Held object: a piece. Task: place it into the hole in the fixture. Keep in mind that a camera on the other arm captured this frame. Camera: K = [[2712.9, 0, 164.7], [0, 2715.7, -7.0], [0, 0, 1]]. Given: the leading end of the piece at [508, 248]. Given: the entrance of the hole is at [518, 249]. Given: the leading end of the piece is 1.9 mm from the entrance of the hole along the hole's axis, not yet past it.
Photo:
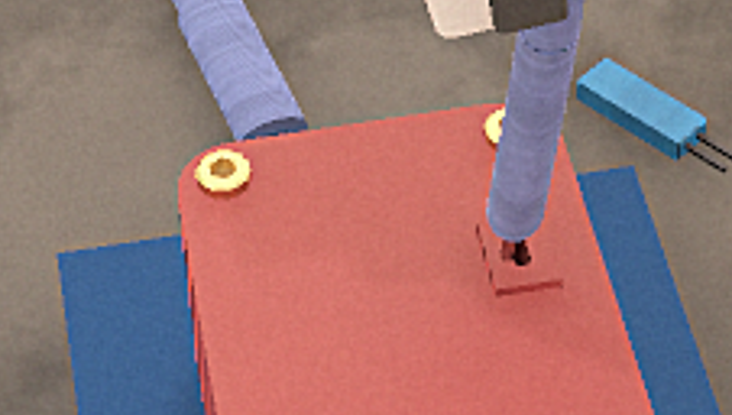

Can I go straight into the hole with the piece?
No. Swing the piece's back end 7 degrees to the left and 4 degrees toward the viewer, pivoting on its leading end. Roll it 22 degrees anticlockwise, as seen from its back end. Shift the piece 0.0011 m to the right and 0.0015 m away from the viewer. Then guide it straight in.
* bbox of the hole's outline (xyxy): [506, 232, 530, 265]
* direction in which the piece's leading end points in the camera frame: [-0.05, 0.76, 0.65]
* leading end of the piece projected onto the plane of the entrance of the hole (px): [508, 259]
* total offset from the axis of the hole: 0.0019 m
